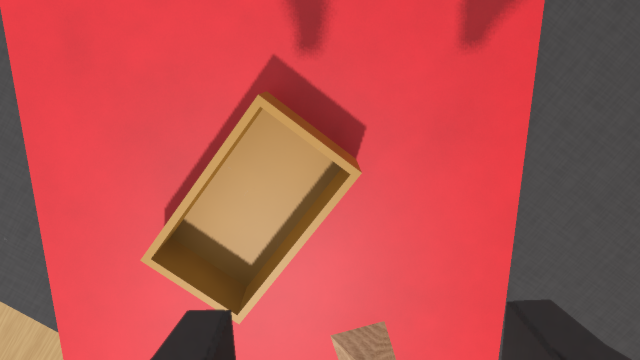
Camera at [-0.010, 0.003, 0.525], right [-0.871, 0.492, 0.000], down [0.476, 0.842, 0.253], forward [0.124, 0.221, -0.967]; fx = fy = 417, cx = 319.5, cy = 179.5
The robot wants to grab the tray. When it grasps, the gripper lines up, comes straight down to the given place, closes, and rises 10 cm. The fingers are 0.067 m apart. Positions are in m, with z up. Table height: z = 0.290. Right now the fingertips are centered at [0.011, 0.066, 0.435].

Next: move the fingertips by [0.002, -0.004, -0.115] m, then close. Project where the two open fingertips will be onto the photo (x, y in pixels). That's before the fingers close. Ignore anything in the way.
[270, 199] and [400, 194]

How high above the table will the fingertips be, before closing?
0.030 m

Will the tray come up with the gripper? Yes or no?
Yes
